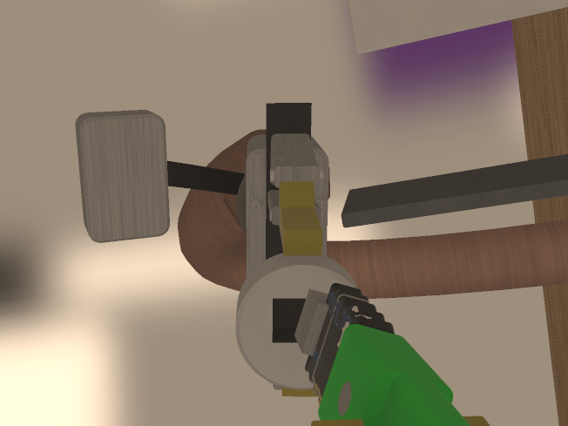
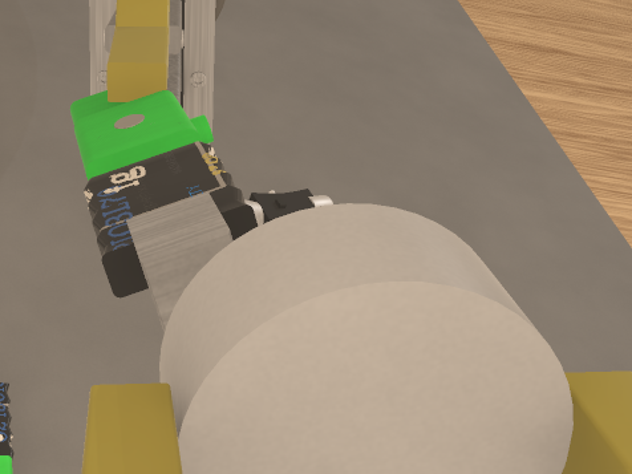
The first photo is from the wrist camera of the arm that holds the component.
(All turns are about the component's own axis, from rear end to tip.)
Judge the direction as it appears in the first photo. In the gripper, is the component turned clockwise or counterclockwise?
Clockwise
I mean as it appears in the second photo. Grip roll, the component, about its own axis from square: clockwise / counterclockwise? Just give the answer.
Counterclockwise
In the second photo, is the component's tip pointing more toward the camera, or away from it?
Toward
